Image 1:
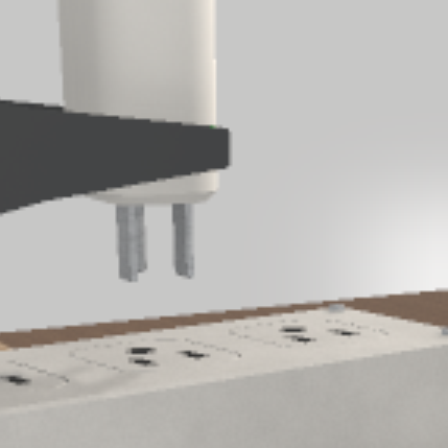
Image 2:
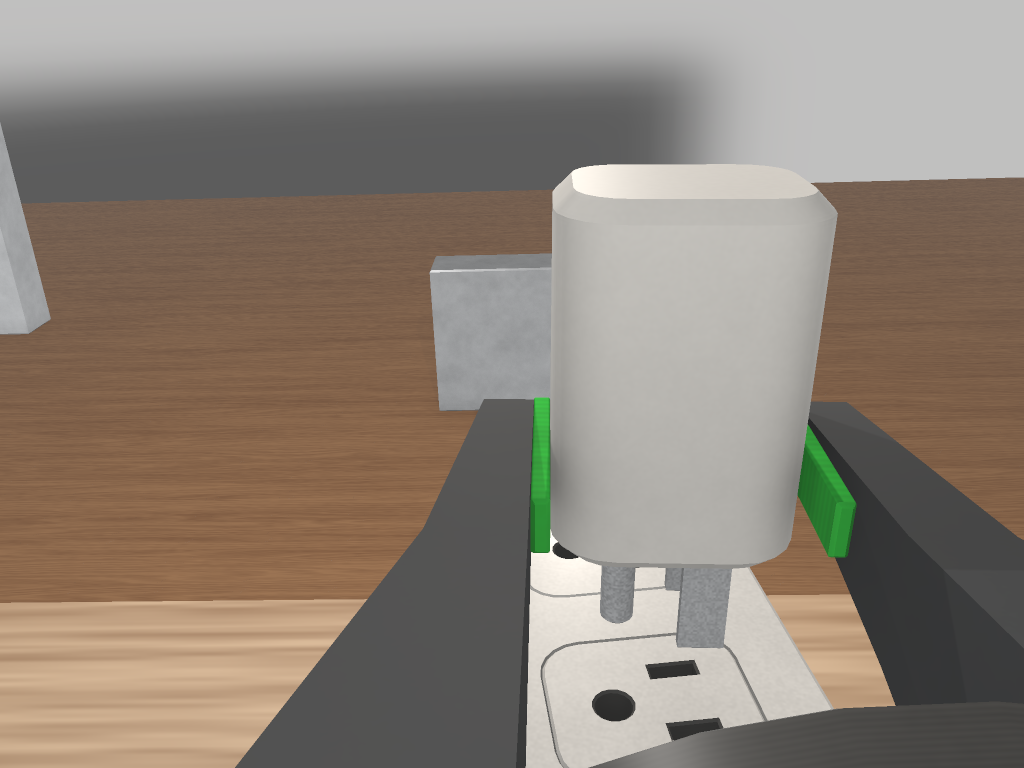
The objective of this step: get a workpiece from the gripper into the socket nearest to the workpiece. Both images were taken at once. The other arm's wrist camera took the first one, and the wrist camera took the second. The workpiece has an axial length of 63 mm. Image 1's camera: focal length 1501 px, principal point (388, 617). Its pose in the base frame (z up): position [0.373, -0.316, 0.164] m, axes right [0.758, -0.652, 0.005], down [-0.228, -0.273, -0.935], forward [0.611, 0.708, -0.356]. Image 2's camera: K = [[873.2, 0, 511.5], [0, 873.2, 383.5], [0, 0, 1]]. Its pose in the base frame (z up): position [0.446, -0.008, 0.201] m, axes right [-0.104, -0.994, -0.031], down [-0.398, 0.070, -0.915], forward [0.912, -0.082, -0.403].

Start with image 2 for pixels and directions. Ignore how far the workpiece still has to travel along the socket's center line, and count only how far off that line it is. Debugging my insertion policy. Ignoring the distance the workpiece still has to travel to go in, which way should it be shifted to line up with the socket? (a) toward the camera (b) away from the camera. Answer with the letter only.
b
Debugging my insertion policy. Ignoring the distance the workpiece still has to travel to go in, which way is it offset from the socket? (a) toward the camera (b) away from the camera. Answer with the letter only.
a
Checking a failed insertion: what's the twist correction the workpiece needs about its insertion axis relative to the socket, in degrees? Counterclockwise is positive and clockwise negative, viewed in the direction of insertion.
8°
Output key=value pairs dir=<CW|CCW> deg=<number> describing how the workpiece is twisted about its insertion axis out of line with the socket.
dir=CW deg=8
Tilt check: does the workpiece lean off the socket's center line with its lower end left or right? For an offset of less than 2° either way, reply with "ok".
ok
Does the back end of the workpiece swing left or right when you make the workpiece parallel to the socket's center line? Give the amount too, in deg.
1° left
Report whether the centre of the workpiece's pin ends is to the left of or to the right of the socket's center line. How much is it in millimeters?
0.3 mm right
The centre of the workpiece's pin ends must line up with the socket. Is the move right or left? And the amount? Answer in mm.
0.3 mm left
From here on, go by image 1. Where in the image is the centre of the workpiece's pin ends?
(146, 274)
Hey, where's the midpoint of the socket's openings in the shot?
(155, 354)
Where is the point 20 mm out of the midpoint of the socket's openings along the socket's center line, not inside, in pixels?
(150, 260)
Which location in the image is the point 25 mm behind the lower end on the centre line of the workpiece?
(141, 152)
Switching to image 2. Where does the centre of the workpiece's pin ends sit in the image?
(656, 615)
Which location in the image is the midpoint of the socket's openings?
(651, 701)
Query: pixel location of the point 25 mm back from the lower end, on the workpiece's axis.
(667, 465)
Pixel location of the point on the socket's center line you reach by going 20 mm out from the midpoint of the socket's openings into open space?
(655, 595)
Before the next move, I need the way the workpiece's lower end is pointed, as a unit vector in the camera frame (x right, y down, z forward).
[0.01, 0.91, 0.40]
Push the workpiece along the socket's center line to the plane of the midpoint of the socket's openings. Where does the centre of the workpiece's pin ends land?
(652, 706)
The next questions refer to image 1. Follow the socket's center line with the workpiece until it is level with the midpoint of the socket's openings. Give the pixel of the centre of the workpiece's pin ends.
(150, 355)
